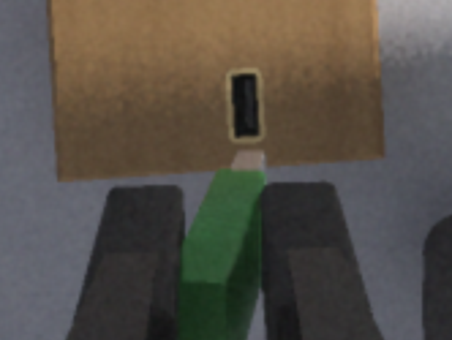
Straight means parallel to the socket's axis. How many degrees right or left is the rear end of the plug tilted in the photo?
9° left.
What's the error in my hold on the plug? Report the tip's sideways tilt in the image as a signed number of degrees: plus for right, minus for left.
9°
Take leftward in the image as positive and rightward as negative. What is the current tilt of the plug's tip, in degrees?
-9°
